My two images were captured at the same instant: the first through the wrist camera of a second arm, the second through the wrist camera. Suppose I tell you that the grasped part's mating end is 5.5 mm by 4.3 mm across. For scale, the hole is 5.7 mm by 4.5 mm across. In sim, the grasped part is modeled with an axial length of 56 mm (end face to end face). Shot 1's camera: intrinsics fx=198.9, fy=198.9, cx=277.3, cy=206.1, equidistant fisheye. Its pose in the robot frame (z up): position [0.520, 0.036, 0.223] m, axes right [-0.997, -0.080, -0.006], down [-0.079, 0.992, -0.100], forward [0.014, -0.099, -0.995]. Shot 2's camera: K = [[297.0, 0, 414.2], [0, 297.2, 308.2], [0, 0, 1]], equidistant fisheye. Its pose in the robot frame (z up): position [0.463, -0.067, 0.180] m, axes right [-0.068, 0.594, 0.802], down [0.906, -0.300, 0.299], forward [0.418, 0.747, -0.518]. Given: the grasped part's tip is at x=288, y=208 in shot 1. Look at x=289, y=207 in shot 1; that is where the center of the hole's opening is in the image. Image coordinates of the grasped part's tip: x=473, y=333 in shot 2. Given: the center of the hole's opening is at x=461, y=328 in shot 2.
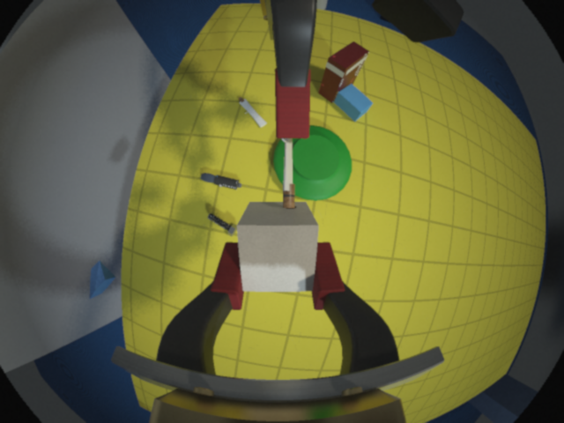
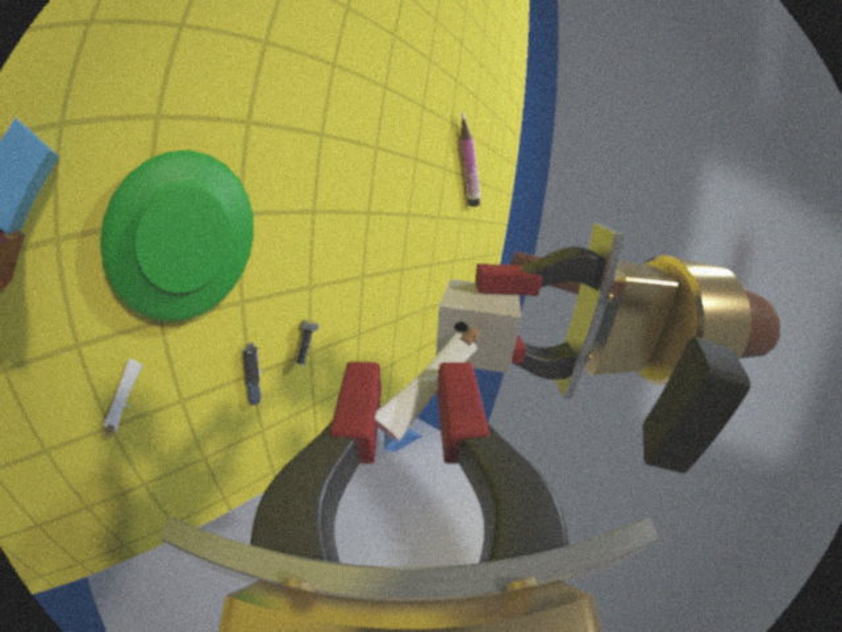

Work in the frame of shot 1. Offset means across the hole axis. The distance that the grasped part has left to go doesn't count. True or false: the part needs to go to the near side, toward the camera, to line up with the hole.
False

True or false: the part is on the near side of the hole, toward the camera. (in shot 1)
True

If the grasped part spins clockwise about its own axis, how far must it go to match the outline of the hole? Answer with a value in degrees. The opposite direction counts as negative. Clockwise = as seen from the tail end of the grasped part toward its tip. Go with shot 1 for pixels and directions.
-20

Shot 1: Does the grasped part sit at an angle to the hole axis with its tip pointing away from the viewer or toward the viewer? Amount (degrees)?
18° toward

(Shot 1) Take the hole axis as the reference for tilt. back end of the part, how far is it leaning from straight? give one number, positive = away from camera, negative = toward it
+18°
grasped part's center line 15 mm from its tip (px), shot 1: x=288, y=171
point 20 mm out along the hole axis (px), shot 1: x=290, y=160
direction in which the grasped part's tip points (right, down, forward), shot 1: [-0.02, 1.00, -0.04]
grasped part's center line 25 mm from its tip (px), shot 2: x=442, y=367
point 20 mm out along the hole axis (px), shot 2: x=453, y=358
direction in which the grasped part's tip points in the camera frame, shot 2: [0.54, -0.38, 0.75]
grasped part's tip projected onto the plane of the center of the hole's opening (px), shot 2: x=473, y=332
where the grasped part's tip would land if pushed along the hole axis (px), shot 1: x=287, y=210

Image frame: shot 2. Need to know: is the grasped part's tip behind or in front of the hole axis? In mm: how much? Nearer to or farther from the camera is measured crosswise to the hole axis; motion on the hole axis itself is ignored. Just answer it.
0.6 mm behind
